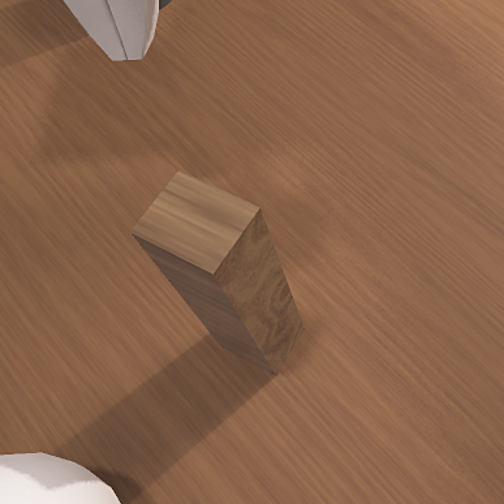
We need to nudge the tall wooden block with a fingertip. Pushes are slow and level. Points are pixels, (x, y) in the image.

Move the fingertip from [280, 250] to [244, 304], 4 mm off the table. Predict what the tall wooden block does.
It slides, and turns counterclockwise by about 30° (seen from above).
